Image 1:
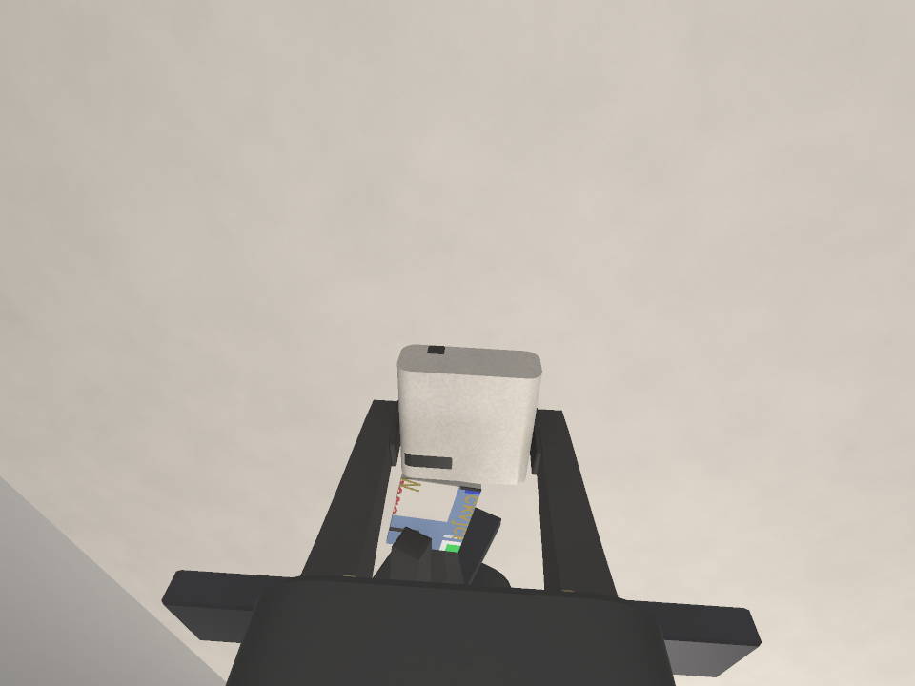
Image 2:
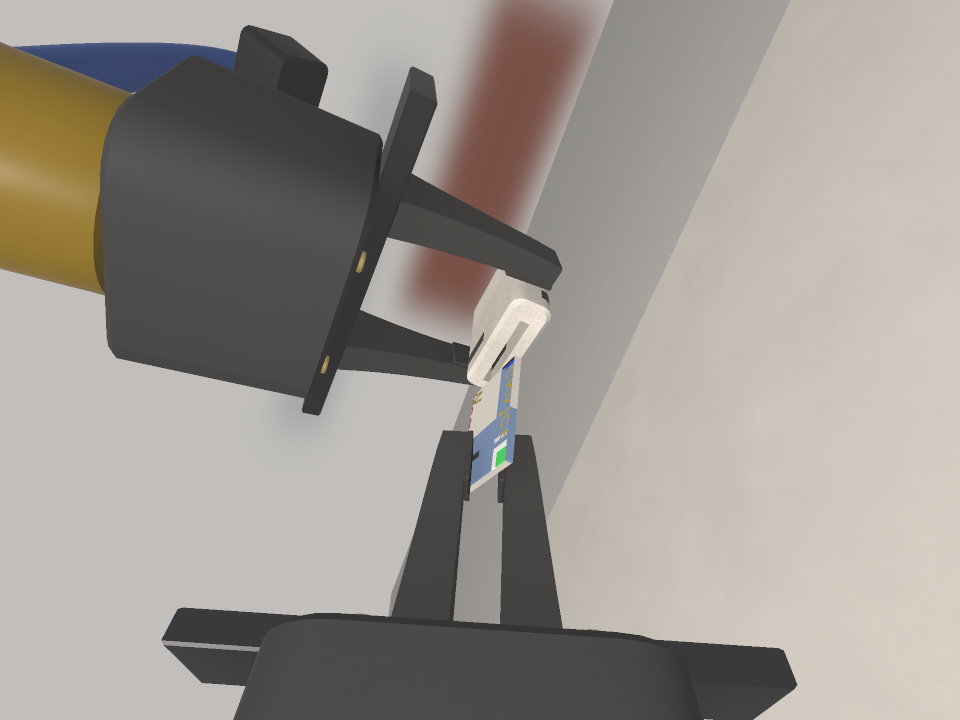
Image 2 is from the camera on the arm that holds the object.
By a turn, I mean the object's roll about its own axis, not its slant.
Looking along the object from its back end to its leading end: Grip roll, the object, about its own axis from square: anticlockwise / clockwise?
Clockwise
